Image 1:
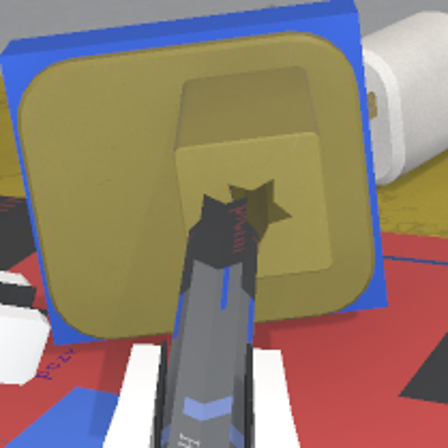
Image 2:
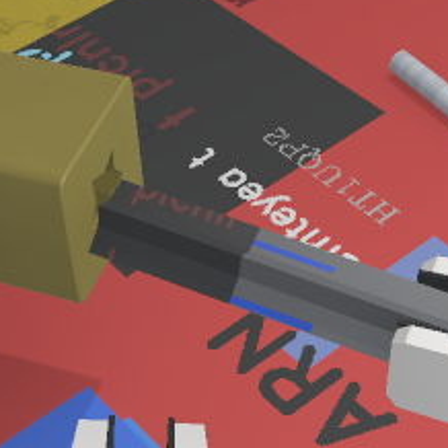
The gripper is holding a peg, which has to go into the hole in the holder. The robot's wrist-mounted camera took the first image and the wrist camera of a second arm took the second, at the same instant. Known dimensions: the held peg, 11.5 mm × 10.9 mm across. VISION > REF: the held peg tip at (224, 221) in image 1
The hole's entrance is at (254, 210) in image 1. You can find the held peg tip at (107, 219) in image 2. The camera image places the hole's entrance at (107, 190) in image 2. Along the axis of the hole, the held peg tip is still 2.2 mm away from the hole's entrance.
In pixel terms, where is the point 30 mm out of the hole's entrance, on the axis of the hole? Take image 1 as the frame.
(257, 288)

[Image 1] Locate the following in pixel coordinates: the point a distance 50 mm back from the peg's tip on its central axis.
(204, 407)

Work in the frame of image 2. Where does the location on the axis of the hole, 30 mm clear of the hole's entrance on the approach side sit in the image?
(307, 236)

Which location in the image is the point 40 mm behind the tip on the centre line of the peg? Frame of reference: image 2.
(377, 316)

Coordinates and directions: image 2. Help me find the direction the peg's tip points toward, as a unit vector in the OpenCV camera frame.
[-0.91, -0.31, 0.27]

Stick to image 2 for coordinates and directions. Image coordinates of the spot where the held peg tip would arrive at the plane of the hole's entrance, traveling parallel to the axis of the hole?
(93, 216)

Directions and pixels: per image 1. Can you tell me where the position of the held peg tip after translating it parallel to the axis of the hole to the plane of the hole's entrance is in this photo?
(224, 216)

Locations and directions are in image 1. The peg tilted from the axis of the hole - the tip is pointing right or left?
right

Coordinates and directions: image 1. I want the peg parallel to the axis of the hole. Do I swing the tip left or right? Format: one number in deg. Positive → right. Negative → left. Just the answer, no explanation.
-3

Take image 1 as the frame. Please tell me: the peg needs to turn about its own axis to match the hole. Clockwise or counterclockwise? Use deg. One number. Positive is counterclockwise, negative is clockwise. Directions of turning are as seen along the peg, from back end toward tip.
10

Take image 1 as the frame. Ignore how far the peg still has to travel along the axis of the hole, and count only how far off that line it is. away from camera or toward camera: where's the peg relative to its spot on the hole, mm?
away from camera, 1 mm

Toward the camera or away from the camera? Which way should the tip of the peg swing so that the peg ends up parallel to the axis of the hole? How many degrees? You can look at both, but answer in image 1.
away, 6 degrees

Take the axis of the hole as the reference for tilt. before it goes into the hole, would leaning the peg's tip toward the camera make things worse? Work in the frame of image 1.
yes

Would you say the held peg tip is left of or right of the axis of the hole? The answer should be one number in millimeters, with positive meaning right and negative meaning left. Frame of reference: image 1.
-5

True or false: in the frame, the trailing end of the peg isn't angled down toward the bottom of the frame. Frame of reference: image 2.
False

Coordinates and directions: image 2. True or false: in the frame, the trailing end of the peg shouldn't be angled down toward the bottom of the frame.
True
